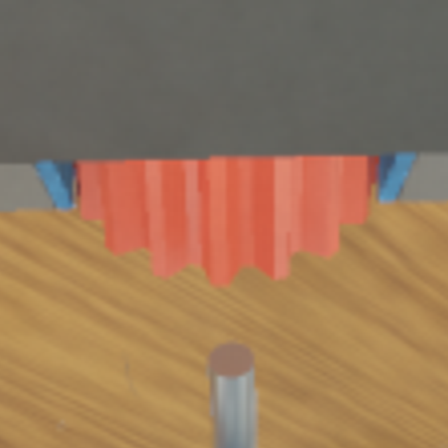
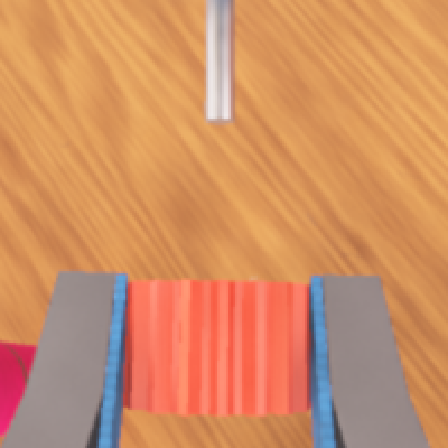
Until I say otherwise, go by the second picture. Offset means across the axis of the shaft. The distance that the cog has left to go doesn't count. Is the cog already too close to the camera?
No
